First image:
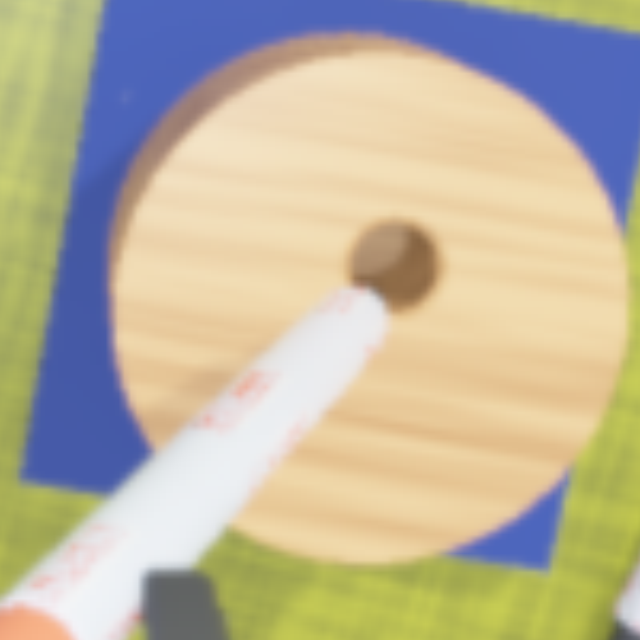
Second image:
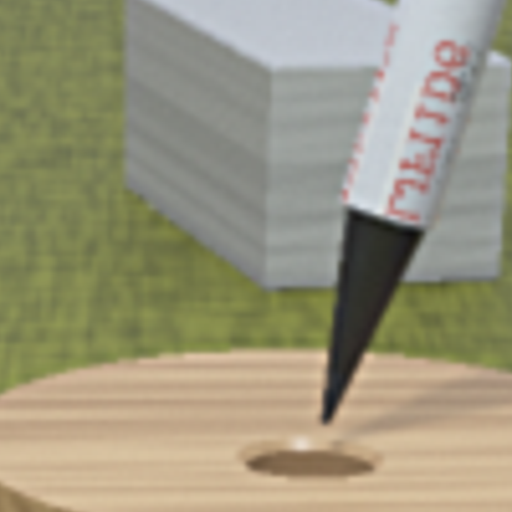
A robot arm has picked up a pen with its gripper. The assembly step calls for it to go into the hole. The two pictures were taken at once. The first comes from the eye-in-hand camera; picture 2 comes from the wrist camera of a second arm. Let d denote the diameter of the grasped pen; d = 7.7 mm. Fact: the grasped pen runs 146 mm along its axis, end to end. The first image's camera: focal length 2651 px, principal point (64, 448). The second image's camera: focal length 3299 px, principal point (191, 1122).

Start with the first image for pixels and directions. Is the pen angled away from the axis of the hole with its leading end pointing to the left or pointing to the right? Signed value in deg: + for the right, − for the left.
16
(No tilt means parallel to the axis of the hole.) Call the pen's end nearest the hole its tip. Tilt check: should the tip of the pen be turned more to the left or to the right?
left
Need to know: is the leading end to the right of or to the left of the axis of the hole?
Left
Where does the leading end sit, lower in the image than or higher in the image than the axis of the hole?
Lower
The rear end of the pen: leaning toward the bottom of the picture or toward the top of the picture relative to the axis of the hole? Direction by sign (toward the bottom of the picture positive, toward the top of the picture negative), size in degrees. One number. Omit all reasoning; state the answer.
1
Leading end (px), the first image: (377, 295)
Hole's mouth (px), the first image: (394, 268)
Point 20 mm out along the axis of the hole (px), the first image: (418, 297)
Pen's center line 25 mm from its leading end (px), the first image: (335, 338)
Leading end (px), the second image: (324, 423)
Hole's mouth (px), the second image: (310, 458)
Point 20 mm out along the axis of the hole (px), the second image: (320, 197)
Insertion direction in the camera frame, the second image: [-0.02, 0.89, 0.45]
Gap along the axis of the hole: 2 mm
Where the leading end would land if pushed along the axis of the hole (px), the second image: (323, 447)
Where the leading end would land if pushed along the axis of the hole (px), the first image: (375, 292)
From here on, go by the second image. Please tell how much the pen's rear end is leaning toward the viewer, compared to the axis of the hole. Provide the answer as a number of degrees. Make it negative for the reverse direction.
-7
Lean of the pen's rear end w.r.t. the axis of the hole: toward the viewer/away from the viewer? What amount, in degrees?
7° away
